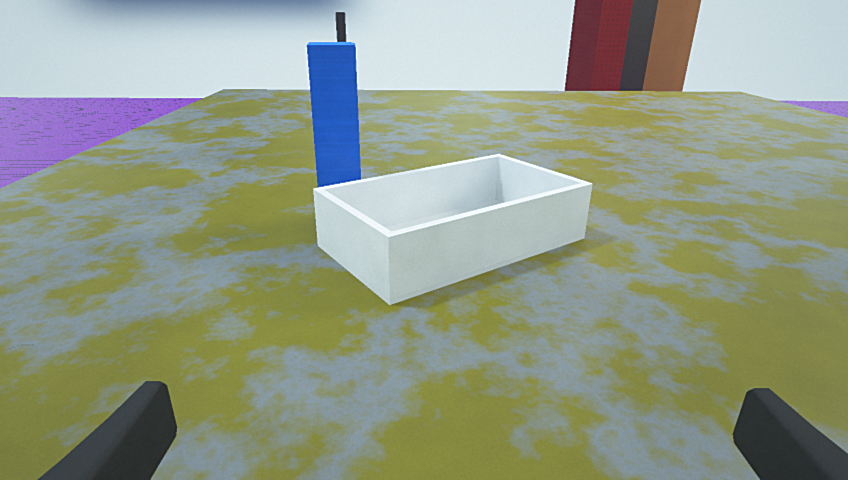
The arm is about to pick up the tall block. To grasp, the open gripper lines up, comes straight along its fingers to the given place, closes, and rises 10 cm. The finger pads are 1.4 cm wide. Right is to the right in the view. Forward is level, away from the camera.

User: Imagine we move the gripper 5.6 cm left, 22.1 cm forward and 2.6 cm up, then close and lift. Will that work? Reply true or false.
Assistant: true
